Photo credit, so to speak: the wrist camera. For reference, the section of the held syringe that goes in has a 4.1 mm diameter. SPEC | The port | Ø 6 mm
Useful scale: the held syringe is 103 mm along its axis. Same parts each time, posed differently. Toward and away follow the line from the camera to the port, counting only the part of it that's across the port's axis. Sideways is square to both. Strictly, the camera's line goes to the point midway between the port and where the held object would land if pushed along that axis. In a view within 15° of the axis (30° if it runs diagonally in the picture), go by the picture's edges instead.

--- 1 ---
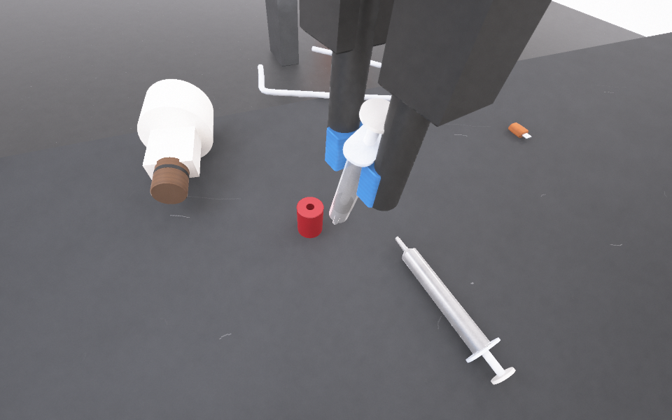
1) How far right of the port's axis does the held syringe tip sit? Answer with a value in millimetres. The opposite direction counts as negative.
18.0
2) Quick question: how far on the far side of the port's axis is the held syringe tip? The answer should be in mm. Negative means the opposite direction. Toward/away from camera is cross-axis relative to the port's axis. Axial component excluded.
-12.9
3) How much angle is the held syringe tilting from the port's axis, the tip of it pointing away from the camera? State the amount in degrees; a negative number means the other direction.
13
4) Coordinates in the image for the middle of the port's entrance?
(310, 206)
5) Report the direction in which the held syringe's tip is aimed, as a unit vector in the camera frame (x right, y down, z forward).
[-0.16, 0.41, 0.90]
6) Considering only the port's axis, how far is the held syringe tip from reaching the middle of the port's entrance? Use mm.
0.6 mm

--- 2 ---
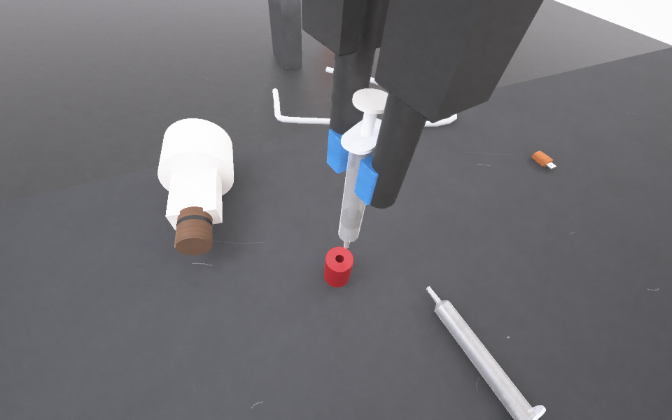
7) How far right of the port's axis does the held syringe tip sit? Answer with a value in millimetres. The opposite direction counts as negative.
2.6
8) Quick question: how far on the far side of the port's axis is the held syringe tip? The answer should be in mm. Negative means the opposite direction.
2.7
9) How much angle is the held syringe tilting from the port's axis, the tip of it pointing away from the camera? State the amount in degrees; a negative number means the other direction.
-1
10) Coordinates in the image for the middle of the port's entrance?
(339, 258)
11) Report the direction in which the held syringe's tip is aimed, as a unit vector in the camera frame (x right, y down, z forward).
[-0.07, 0.62, 0.78]
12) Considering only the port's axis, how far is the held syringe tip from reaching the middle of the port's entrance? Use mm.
12.9 mm

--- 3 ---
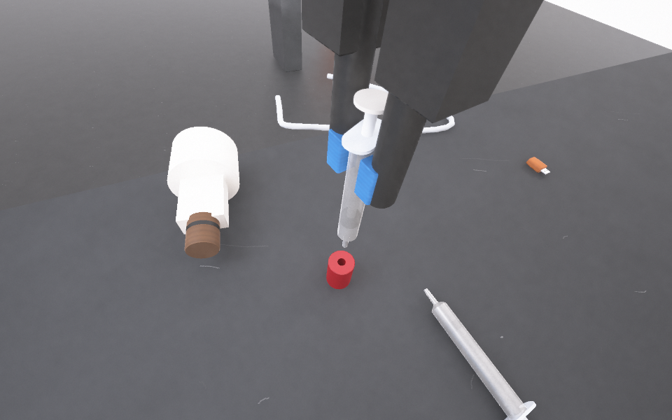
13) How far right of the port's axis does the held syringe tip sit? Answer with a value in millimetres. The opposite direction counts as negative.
-0.1
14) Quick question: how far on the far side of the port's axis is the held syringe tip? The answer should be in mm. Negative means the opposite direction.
0.1
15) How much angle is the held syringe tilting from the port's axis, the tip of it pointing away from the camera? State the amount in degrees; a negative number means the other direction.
0
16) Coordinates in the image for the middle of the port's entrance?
(341, 261)
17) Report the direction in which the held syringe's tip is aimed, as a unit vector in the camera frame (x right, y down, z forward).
[-0.08, 0.62, 0.78]
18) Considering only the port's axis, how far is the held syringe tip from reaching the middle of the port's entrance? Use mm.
22.8 mm

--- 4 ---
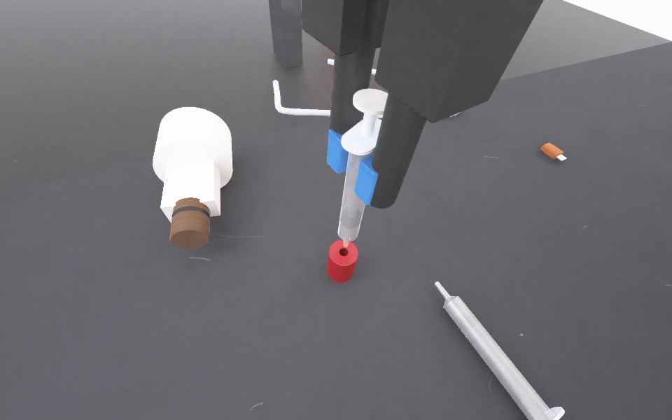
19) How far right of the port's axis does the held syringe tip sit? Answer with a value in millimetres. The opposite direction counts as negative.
0.3
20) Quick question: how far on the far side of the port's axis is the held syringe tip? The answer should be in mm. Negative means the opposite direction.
4.4
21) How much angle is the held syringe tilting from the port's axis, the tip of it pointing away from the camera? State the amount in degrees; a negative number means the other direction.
0
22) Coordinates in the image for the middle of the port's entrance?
(343, 252)
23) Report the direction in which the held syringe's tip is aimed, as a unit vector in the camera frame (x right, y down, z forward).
[-0.07, 0.61, 0.79]
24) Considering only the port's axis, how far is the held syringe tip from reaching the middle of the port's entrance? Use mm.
1.5 mm

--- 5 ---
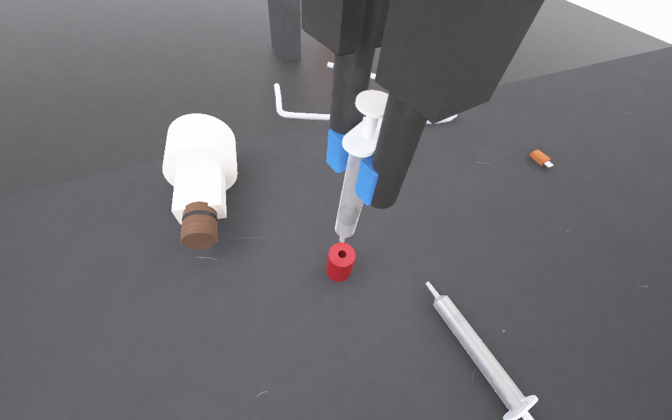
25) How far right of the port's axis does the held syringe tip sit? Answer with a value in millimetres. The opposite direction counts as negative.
-2.3
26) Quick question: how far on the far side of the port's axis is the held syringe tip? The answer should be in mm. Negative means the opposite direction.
1.6
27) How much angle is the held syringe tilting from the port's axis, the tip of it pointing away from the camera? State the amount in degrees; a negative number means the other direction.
1
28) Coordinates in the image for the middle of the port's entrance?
(342, 254)
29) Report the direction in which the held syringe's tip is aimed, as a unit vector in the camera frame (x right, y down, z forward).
[-0.10, 0.57, 0.81]
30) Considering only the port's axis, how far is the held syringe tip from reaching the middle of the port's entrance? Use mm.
15.2 mm

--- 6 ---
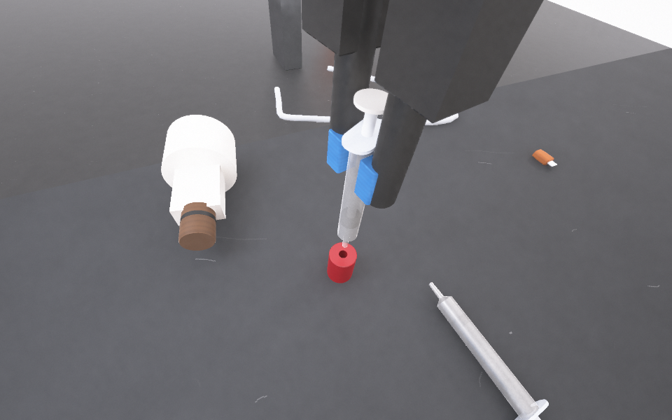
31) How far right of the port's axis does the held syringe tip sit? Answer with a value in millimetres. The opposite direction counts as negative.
0.0
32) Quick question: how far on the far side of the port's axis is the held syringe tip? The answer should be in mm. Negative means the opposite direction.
0.0
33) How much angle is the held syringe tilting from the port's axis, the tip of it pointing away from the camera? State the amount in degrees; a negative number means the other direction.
0
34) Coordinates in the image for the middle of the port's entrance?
(343, 254)
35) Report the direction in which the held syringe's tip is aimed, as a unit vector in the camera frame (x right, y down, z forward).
[-0.08, 0.62, 0.78]
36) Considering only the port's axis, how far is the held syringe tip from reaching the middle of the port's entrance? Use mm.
11.4 mm

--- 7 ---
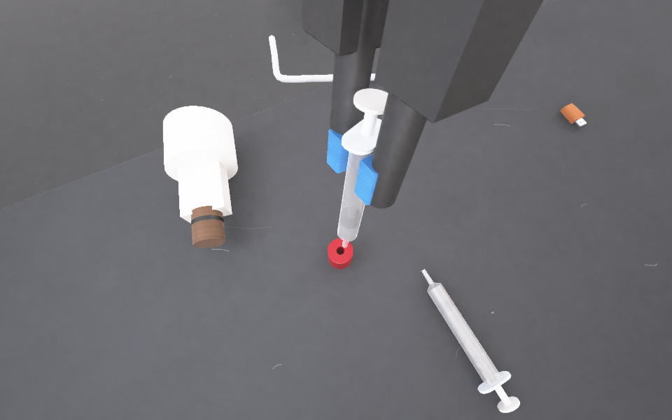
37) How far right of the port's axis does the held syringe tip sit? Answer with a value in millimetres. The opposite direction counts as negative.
2.7
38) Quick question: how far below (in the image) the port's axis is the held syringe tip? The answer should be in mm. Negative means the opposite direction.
2.3
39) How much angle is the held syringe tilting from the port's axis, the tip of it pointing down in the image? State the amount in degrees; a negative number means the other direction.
18
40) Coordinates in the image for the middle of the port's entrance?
(340, 250)
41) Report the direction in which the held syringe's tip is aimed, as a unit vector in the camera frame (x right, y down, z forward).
[-0.08, 0.62, 0.78]
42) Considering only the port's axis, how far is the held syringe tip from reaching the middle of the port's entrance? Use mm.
Can't tell exactly from nearly end-on: about 10 to 32 mm. A side view would help.

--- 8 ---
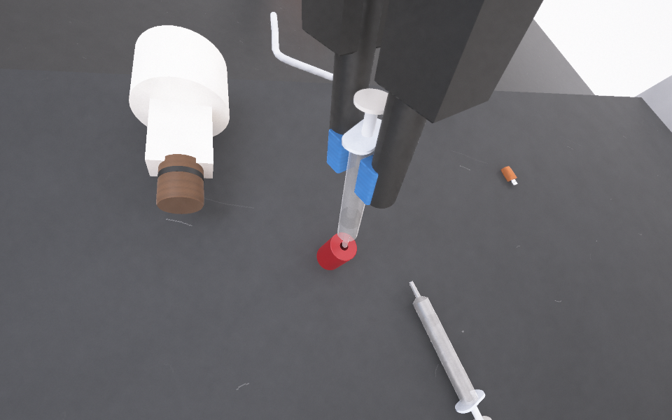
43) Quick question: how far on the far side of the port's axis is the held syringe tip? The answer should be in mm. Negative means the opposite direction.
0.2
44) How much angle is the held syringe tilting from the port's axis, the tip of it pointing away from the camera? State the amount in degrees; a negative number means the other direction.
7
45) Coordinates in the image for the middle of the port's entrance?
(344, 246)
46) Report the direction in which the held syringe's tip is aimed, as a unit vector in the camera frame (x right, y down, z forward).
[-0.08, 0.62, 0.78]
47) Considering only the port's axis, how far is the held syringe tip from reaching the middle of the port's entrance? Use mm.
0.8 mm
